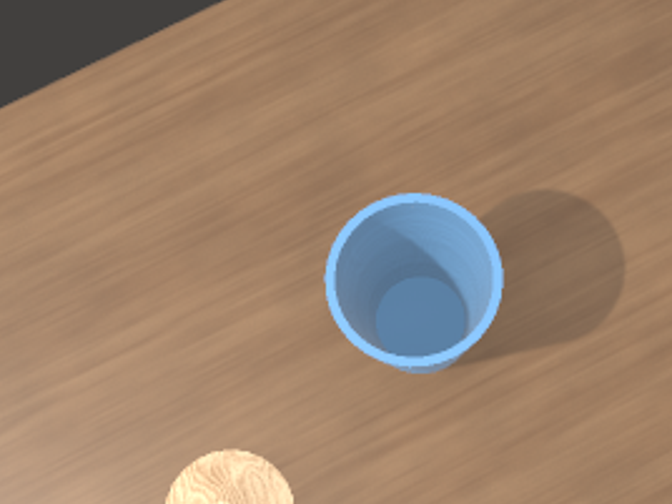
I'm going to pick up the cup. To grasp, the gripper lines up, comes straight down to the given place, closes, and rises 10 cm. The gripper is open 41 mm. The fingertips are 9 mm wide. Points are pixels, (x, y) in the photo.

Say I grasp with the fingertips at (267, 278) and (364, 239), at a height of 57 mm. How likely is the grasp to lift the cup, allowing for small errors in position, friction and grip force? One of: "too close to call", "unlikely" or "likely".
unlikely
